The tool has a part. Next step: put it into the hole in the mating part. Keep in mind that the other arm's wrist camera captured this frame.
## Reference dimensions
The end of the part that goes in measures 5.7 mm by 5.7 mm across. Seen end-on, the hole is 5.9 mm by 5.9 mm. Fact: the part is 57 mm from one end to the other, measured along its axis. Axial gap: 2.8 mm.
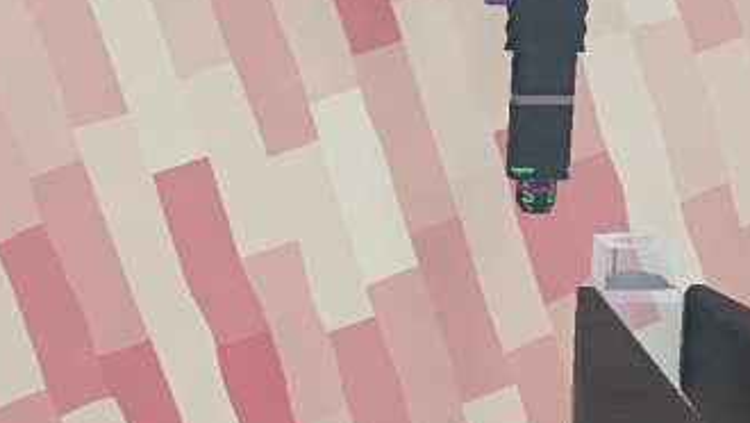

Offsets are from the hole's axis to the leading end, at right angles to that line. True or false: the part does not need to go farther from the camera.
True
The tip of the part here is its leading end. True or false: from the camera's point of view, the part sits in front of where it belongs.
False
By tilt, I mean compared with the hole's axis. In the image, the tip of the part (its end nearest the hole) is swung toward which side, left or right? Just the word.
left
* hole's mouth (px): [634, 240]
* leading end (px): [534, 211]
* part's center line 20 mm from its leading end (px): [542, 79]
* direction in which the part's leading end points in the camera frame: [-0.02, 0.96, 0.26]
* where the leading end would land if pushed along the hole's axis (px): [534, 228]
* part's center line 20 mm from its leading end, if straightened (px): [538, 79]
